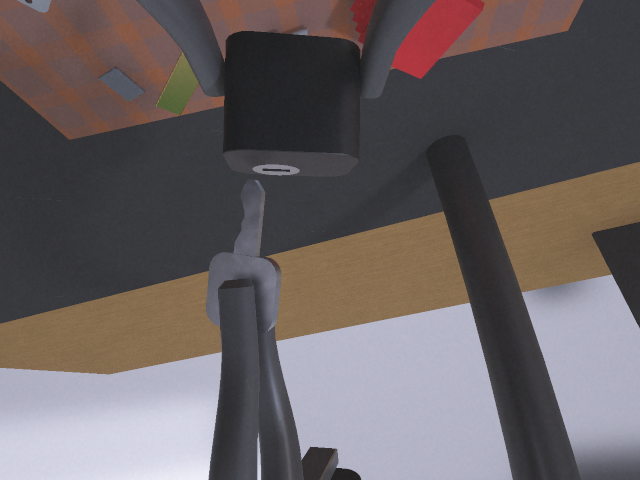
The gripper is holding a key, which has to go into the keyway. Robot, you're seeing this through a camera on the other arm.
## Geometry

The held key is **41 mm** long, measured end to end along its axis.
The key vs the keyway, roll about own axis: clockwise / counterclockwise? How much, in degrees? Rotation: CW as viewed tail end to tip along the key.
counterclockwise, 24°

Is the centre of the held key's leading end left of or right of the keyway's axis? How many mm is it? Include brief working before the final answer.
Tip at (253, 179), keyway at (276, 170)
Gap along the axis ≈ 3.0 mm
Pushed straight in, it lands at (253, 168)
Its miss has a component of 22.8 px left
Scale that way ≈ 3.74 px/mm
Offset = 22.8 / 3.74 = 6.1 mm
Answer: left, 6.1 mm

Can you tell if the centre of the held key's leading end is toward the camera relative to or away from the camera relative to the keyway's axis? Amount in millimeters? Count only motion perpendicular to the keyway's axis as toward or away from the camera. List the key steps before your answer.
Tip at (253, 179), keyway at (276, 170)
Gap along the axis ≈ 3.0 mm
Pushed straight in, it lands at (253, 168)
Its miss has a component of 0.4 px toward the camera
Scale that way ≈ 0.84 px/mm
Offset = 0.4 / 0.84 = 0.5 mm
Answer: toward, 0.5 mm

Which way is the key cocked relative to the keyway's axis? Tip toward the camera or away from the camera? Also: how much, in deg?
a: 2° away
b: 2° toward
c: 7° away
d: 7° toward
d

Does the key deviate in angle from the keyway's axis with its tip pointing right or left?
right

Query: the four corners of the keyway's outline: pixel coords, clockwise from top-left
(262, 168), (290, 169), (289, 171), (262, 170)

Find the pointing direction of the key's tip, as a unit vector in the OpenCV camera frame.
[0.10, -0.99, -0.06]

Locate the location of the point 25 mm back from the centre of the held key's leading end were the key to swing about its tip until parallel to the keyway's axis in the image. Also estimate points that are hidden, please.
(251, 273)
